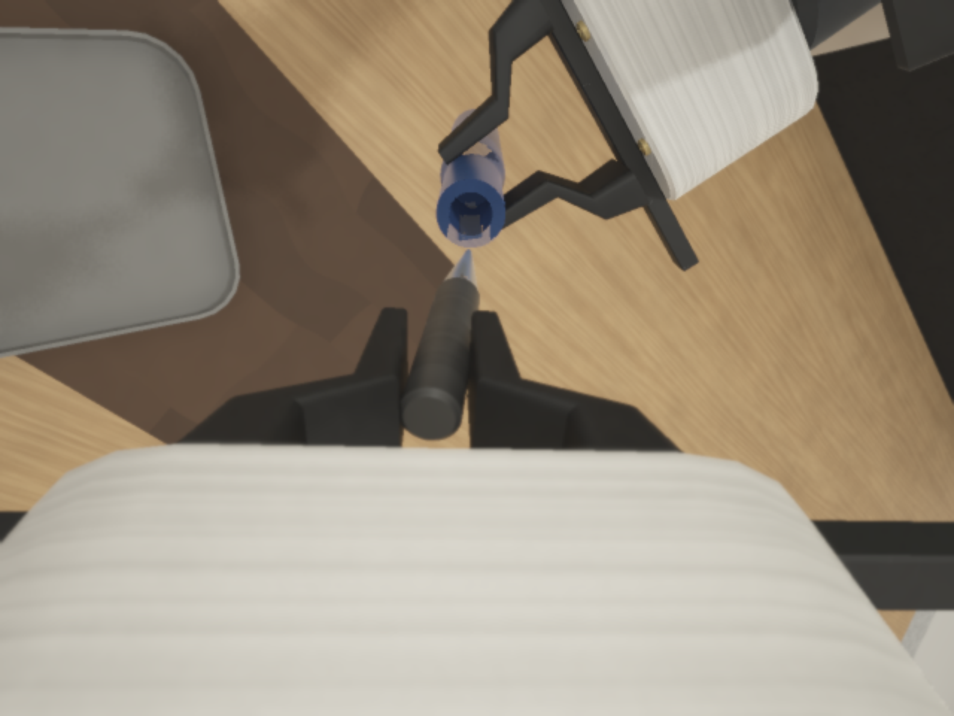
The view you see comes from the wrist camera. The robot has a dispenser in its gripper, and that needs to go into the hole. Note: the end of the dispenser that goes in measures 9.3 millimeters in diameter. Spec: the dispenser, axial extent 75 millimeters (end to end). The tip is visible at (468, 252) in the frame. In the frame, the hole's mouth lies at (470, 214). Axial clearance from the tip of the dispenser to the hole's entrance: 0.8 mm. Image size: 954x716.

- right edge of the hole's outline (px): (492, 215)
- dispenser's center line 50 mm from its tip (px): (447, 340)
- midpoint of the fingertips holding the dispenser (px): (438, 356)
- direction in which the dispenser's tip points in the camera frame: [0.07, -0.49, 0.87]
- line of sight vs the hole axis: 16°
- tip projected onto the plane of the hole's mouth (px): (468, 251)
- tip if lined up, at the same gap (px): (470, 215)
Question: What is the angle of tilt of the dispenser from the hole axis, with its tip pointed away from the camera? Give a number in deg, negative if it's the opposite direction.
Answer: 0
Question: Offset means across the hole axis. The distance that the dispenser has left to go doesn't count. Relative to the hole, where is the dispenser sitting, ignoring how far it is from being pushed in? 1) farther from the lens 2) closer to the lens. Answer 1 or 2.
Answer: 1
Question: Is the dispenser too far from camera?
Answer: Yes
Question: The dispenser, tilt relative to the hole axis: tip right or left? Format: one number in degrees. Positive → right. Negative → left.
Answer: 3
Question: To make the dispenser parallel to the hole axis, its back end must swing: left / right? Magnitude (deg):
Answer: right, 3°
